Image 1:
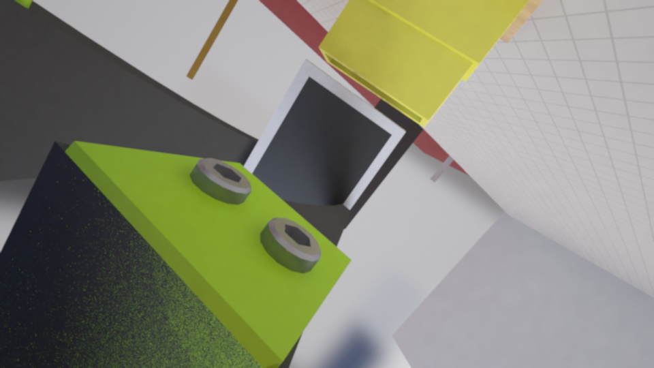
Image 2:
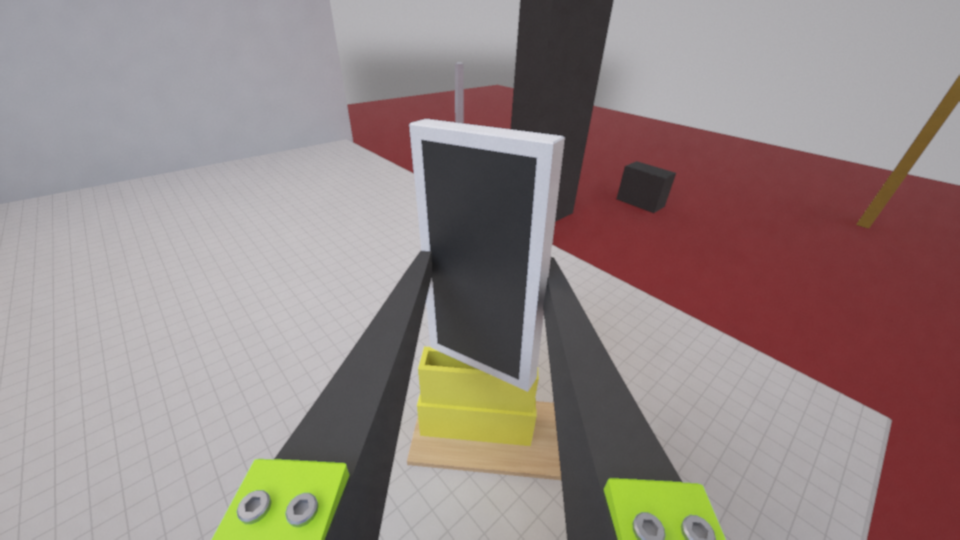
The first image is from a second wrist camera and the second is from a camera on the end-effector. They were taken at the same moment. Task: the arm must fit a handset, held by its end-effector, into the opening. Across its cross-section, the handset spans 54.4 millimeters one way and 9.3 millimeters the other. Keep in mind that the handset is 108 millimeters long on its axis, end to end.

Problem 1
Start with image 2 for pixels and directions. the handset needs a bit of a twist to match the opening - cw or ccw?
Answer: ccw
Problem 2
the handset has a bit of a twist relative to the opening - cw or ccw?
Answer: cw
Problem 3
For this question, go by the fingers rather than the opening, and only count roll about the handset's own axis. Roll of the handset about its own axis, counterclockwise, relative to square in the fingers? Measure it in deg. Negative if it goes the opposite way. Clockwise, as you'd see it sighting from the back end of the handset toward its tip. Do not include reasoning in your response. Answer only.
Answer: -28.9
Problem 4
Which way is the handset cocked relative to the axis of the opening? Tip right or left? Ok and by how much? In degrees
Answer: 1.7 deg right
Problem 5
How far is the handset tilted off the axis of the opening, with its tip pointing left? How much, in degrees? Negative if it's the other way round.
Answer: -1.7
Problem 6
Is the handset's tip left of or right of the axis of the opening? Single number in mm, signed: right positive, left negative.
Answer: 1
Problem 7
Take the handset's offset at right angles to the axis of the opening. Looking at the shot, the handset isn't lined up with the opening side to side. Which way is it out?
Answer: Right
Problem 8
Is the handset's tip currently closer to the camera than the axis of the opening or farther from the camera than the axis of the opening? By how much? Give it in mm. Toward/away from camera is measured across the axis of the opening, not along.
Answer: 8 mm closer
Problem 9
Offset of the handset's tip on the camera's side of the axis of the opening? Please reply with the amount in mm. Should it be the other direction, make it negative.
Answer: 8
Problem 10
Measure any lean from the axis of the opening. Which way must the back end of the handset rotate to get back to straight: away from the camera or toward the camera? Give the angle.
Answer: Toward the camera, 3.2°
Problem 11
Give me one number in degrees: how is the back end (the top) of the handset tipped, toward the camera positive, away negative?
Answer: -3.2°
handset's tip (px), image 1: (357, 96)
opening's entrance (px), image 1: (372, 87)
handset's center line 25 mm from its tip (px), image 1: (326, 143)
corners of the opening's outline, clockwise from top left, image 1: (324, 52), (422, 118), (419, 123), (329, 62)
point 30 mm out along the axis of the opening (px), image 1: (334, 140)
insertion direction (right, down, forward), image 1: [0.59, -0.79, -0.17]
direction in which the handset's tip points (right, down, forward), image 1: [0.55, -0.81, -0.22]
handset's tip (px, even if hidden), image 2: (480, 362)
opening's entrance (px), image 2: (479, 362)
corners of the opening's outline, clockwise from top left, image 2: (428, 350), (532, 359), (533, 374), (424, 365)
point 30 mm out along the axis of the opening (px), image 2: (480, 319)
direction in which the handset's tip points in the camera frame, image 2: [0.00, 0.85, 0.53]
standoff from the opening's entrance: 9 mm
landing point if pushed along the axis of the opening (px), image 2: (480, 373)
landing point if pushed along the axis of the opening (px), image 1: (368, 80)
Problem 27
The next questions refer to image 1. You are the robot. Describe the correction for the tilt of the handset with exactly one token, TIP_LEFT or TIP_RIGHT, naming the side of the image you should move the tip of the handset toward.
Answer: TIP_RIGHT
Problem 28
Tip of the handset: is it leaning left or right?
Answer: Left.
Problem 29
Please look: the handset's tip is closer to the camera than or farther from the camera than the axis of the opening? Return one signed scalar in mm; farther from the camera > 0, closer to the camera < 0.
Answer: -7
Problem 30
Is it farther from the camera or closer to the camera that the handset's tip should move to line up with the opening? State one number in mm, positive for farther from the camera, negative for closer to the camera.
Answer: 7
